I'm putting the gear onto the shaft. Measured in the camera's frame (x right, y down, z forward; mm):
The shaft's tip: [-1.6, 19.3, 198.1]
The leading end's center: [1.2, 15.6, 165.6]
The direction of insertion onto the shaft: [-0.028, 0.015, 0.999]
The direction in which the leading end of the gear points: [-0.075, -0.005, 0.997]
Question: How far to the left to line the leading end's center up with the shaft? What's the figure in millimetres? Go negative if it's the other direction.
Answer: 2

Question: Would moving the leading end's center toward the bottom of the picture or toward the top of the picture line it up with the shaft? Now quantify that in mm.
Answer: 3 mm down

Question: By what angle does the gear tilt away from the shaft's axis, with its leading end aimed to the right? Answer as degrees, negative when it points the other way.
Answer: -3

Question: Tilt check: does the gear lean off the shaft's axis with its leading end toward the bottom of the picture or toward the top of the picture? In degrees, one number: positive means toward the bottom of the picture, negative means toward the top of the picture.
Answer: -1
